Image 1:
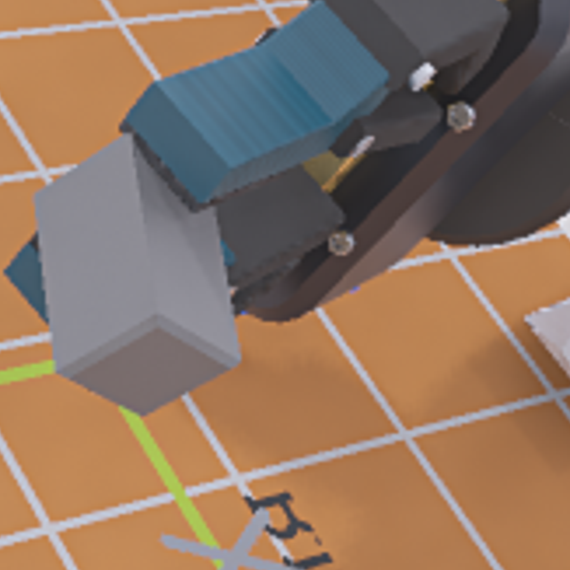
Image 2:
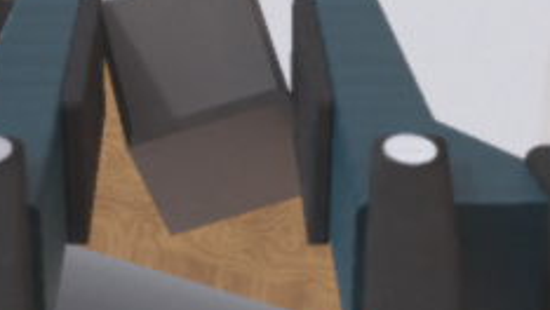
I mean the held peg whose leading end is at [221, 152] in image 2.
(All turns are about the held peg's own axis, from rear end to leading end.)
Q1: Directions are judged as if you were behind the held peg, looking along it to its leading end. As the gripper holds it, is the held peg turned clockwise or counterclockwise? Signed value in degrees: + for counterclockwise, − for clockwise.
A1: 15

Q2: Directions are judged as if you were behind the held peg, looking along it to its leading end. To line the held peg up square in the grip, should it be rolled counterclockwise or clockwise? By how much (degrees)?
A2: 15° clockwise
